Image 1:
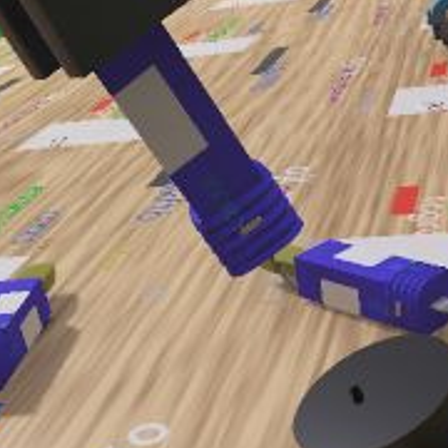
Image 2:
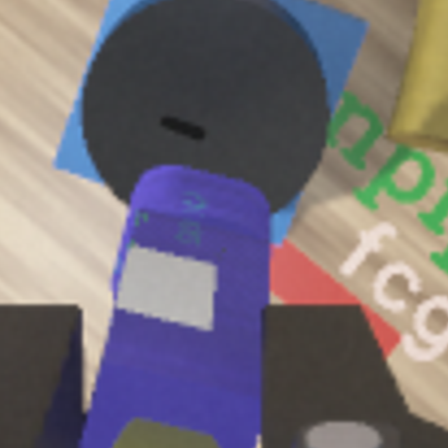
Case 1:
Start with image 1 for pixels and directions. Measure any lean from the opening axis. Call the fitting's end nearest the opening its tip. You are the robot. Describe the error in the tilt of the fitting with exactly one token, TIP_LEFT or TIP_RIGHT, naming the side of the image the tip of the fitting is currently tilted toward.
TIP_RIGHT

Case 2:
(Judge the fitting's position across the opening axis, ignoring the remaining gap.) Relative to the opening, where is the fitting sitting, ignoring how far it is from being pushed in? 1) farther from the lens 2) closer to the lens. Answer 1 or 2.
2

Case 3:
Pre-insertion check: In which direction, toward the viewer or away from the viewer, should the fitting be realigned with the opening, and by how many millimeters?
Away from the viewer, 3.6 mm

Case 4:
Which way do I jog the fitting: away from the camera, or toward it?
away
